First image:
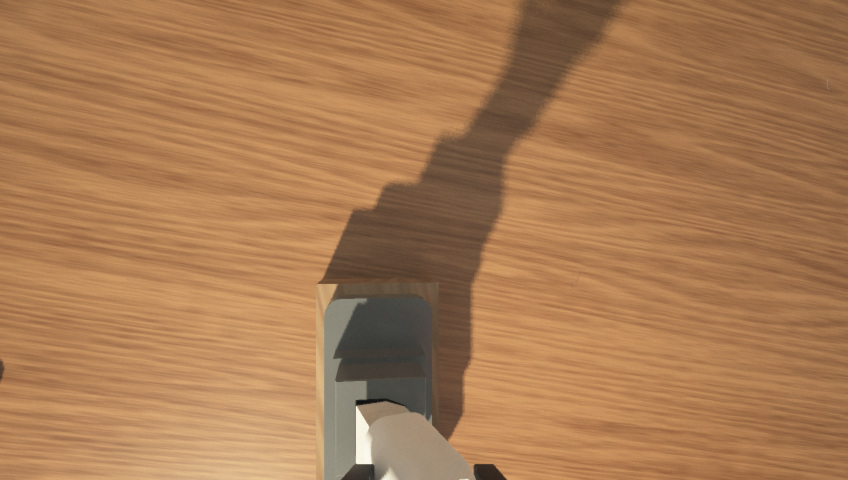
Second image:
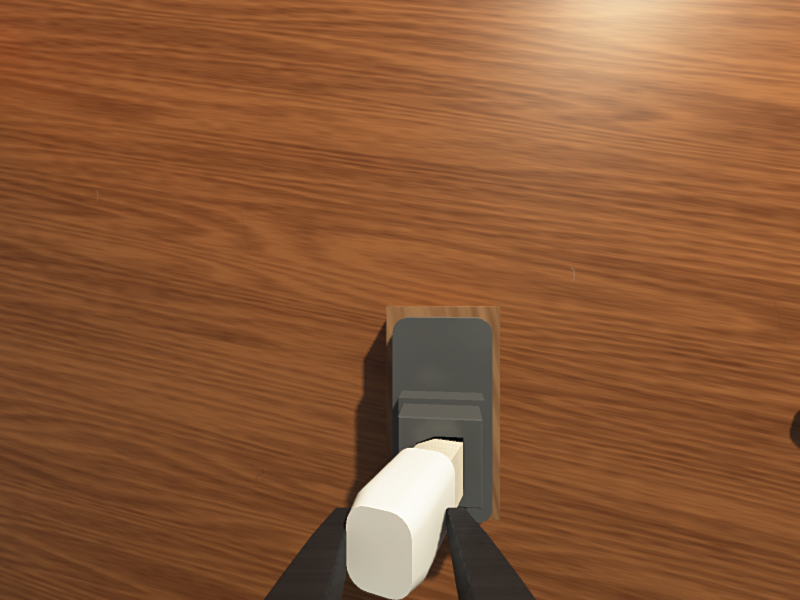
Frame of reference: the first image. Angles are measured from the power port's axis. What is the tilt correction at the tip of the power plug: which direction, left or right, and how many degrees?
Right, 15°
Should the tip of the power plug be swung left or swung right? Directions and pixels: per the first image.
It should be swung right.
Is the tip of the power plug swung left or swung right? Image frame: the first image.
It's swung left.
